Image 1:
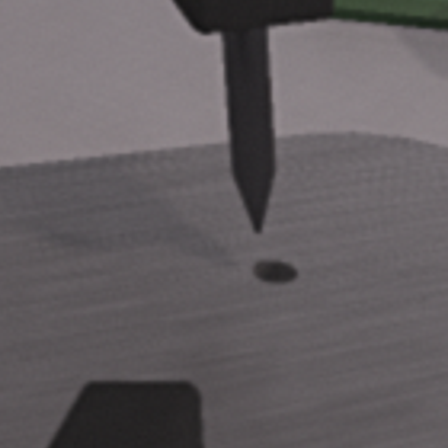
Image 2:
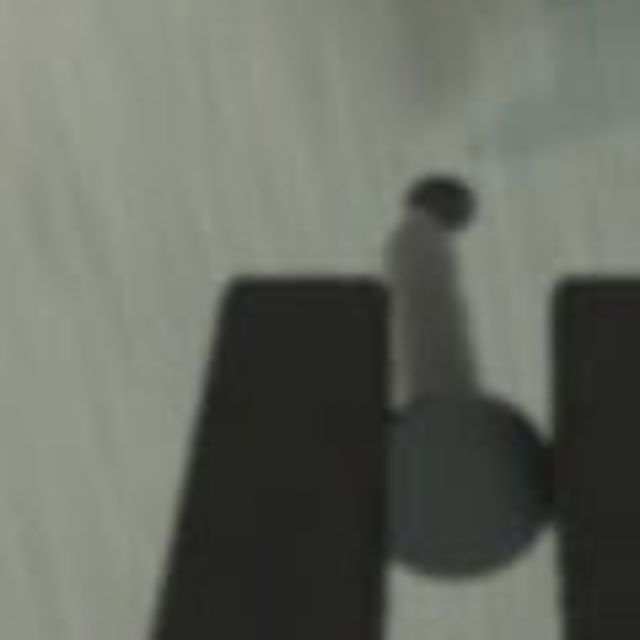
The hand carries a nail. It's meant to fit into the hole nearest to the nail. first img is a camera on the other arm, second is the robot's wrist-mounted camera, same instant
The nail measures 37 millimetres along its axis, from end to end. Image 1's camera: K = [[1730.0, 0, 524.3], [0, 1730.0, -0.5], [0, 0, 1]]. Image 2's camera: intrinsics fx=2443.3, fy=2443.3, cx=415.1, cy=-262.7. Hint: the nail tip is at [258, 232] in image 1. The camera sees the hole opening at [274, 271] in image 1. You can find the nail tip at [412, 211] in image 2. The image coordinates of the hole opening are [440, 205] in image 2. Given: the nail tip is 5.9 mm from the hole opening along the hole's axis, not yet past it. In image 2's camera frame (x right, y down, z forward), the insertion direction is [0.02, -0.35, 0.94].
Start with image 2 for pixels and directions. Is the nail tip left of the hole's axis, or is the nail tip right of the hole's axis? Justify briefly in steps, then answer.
Tip at [412, 211], hole at [440, 205]
Gap along the axis ≈ 5.9 mm
Pushed straight in, it lands at [414, 166]
Its miss has a component of 27.1 px left
Scale that way ≈ 14.58 px/mm
Offset = 27.1 / 14.58 = 1.9 mm
Answer: left

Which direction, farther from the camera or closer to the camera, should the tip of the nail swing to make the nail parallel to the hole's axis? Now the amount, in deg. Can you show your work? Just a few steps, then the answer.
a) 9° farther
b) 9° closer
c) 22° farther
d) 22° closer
Tip at [412, 211]
30 mm back along its center line: [447, 425]
If it were straight, that would be at [402, 503]
The difference has a component of 73.5 px closer to the camera
At about 15.31 px/mm, that's 73.5 / 15.31 = 4.8 mm
Its tail end leans asin(4.8 / 30) = 9° that way, so its tip points farther from the camera
Answer: b

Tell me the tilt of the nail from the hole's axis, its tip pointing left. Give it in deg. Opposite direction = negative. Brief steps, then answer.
Tip at [412, 211]
30 mm back along its center line: [447, 425]
If it were straight, that would be at [402, 503]
The difference has a component of 43.0 px right
At about 18.39 px/mm, that's 43.0 / 18.39 = 2.3 mm
Its tail end leans asin(2.3 / 30) = 4° that way, so its tip points left
Answer: +4

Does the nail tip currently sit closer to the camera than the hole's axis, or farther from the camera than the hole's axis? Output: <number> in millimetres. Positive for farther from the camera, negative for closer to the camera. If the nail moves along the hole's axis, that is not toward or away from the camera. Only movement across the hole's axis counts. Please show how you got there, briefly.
Image 2: tip at [412, 211], hole at [440, 205]
Image 1: tip at [258, 232], hole at [274, 271]
Let g be the gap along the axis, d the offset away from image 2's camera, and s the offset to the right in image 2
s ≈ -1.9 mm
In image 2 it looks 0.4 mm out along the axis: 0.52 g + 0.85 d + 0.01 s = 0.4
In image 1 it looks 3.8 mm out along the axis: 0.88 g + 0.17 d + 0.45 s = 3.8
Solving: g = 5.9 mm, d = -3.1 mm
Answer: -3.1

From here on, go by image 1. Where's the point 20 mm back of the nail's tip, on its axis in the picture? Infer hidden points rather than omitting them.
[246, 52]

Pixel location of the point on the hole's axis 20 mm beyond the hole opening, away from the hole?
[297, 100]

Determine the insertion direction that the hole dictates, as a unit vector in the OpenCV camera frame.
[-0.17, 0.93, 0.32]

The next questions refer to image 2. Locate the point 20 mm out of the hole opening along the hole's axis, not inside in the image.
[438, 378]

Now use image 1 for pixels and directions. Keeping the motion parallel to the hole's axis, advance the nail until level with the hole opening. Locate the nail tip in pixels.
[251, 282]
